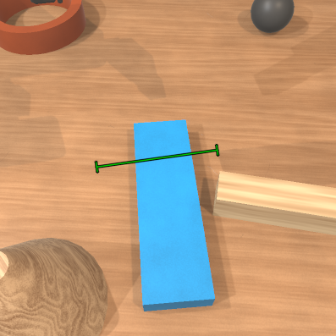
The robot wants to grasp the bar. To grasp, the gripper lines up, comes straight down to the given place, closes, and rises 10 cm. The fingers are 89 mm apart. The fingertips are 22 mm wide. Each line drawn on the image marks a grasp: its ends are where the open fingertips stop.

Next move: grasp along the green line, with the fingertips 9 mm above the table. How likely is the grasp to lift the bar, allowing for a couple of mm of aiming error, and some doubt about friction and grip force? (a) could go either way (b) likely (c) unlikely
b
